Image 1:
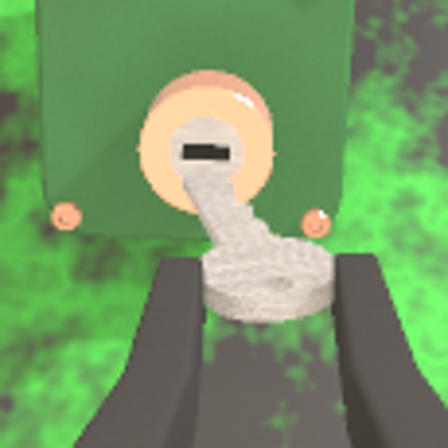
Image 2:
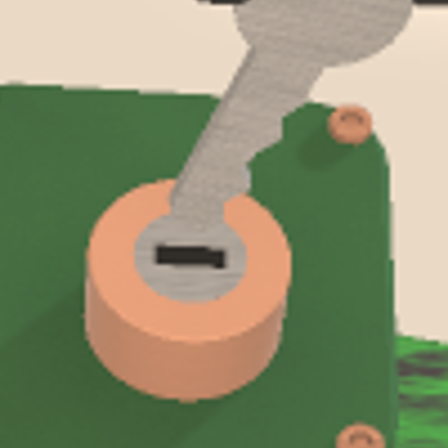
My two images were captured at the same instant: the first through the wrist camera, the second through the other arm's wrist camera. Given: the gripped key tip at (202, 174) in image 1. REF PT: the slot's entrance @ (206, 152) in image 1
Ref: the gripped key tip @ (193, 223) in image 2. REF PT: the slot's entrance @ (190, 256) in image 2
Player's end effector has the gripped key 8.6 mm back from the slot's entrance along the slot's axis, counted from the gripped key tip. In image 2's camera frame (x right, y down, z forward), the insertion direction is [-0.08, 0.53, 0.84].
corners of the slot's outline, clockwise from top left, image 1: (182, 143), (230, 145), (230, 161), (182, 159)
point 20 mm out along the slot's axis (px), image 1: (200, 189)
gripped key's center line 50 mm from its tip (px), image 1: (282, 299)
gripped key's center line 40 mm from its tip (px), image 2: (314, 12)
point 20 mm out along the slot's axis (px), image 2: (202, 155)
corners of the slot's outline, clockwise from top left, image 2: (153, 244), (227, 248), (227, 268), (153, 264)
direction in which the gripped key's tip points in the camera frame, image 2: [-0.34, 0.50, 0.80]
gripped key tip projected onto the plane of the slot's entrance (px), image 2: (188, 265)
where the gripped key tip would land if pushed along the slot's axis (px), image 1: (205, 159)

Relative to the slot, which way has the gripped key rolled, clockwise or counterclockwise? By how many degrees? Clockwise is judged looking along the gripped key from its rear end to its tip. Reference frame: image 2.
counterclockwise, 3.2°

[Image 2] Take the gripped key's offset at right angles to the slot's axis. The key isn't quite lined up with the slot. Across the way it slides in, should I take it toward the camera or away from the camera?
away

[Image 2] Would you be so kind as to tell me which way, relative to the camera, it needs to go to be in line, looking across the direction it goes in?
Away from the camera

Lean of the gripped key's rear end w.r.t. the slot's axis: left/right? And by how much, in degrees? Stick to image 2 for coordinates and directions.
right, 15.2°

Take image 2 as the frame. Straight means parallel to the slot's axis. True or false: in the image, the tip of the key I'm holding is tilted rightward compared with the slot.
False
